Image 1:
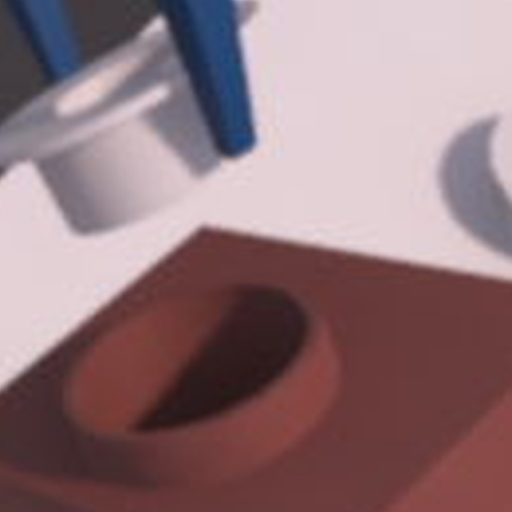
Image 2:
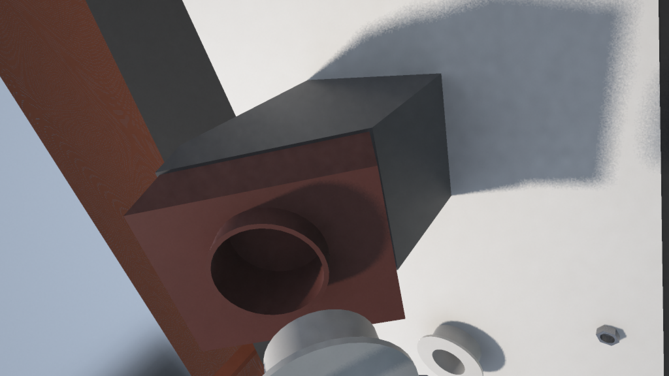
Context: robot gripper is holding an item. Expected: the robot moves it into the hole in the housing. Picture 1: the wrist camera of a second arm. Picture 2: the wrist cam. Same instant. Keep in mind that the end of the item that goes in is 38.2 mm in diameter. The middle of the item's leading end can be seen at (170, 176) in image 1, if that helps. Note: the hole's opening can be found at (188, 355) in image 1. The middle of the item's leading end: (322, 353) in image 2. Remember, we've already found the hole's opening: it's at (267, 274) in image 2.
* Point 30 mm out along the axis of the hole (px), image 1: (123, 198)
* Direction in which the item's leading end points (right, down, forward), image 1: [0.49, 0.84, 0.22]
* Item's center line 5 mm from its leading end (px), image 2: (325, 366)
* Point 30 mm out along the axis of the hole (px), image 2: (251, 346)
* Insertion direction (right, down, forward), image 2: [-0.01, -0.48, 0.88]
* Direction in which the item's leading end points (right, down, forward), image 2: [-0.23, -0.45, 0.86]
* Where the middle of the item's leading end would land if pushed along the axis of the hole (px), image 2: (323, 308)
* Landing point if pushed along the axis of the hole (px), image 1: (208, 270)

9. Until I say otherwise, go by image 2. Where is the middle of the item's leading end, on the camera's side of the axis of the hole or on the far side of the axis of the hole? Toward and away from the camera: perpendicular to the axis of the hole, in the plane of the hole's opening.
Far side

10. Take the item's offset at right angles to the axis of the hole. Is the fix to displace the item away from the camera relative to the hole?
No

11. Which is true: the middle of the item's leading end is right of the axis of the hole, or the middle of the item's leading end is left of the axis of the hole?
Right

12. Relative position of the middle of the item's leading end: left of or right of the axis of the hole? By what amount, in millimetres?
Right, 21.5 mm

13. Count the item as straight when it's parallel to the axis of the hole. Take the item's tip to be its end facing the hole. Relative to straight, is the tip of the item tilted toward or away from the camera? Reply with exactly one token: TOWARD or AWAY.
AWAY

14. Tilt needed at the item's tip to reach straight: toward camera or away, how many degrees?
Toward, 3°

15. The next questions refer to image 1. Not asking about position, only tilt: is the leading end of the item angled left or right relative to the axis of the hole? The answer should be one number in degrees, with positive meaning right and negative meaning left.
6

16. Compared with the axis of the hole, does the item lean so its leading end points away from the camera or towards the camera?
Towards

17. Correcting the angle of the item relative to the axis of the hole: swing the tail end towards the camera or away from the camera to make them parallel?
Towards

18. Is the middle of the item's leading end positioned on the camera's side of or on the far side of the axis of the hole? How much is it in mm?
Far side, 24.2 mm

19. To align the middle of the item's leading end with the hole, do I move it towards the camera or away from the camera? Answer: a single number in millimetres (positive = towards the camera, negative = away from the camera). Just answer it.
24.2
